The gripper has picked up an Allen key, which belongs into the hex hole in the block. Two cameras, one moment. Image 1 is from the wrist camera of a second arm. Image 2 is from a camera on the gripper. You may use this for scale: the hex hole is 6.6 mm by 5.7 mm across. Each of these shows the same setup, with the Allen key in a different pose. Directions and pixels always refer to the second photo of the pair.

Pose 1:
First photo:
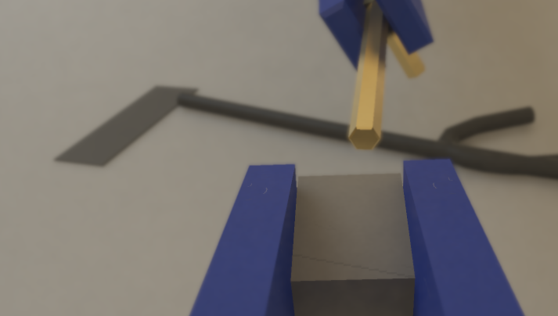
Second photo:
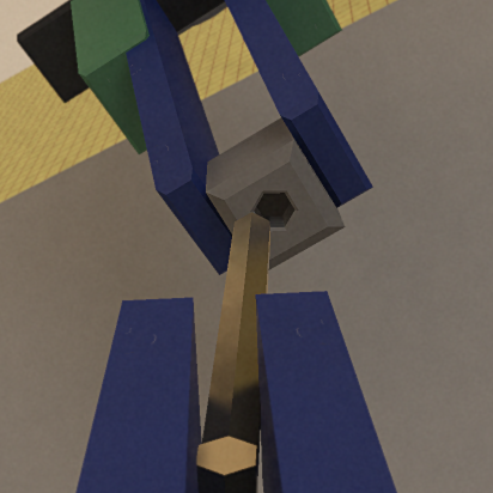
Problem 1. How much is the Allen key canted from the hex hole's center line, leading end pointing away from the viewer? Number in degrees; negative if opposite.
-4.0
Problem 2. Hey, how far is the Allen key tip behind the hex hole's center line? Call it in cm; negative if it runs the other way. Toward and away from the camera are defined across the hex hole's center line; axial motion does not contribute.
-0.16

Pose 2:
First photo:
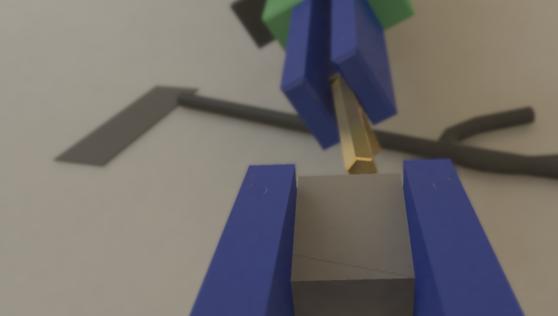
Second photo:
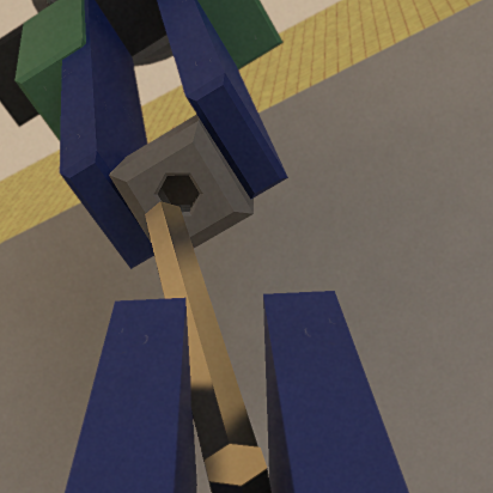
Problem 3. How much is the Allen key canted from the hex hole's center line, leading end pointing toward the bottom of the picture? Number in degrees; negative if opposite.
-12.1
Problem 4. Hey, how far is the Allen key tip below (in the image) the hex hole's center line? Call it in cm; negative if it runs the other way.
0.20

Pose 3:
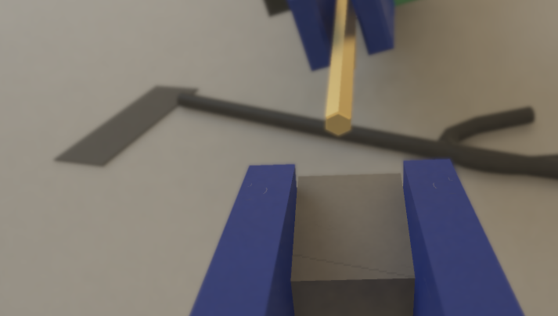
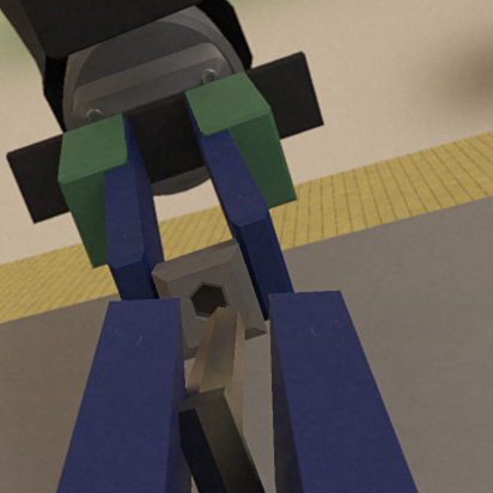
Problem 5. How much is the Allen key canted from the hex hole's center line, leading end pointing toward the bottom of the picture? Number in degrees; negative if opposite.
-0.9
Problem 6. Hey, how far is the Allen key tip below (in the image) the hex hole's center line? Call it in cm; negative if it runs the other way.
0.06

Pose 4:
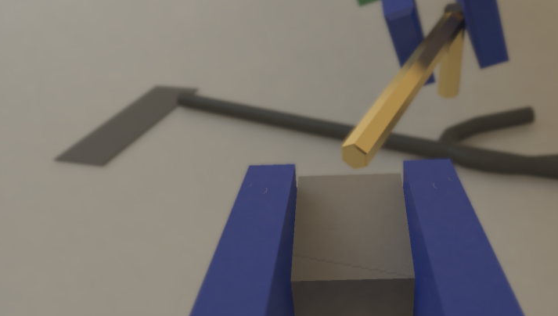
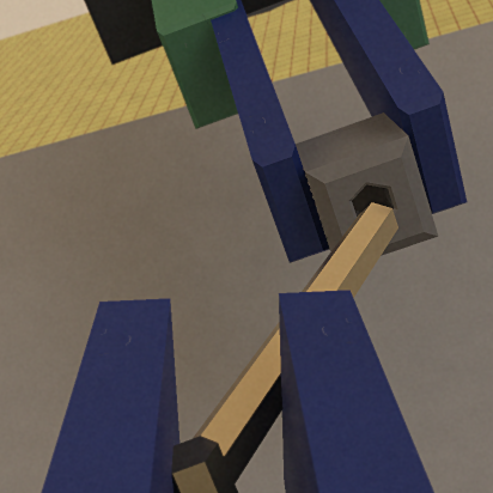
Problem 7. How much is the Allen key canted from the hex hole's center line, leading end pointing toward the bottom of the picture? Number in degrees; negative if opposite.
-8.7
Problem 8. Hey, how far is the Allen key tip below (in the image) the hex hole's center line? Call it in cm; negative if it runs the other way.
-0.06

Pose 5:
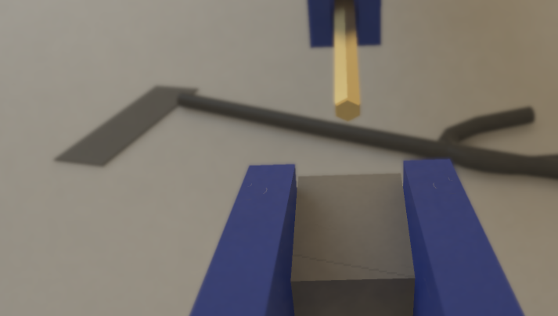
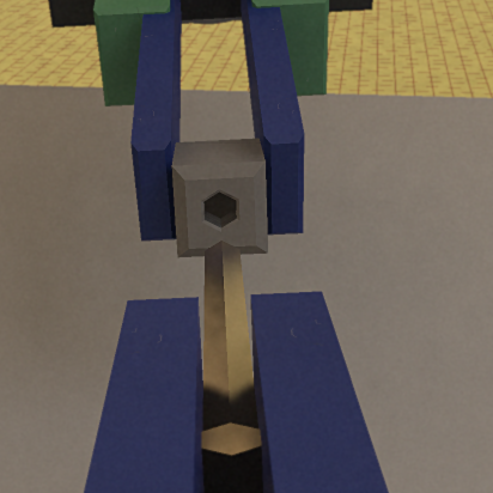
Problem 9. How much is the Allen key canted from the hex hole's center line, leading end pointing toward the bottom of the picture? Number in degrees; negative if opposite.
0.0
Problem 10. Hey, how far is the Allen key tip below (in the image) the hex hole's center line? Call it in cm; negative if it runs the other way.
0.00
